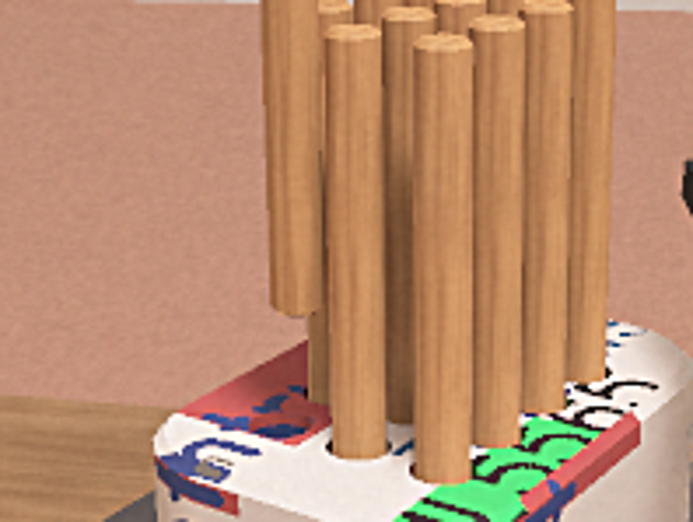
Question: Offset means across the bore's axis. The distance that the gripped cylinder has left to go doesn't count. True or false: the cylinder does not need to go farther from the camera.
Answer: False
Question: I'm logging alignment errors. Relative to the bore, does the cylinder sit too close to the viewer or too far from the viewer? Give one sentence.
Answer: It sits too close to the viewer.
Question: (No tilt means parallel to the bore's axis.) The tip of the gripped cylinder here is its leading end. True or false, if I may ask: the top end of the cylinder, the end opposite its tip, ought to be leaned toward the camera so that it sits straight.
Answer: False
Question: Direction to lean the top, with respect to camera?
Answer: Away from the camera.
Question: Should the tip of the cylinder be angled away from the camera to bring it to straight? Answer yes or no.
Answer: no
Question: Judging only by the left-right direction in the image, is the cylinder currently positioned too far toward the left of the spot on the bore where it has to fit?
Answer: No
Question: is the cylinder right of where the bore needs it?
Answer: yes
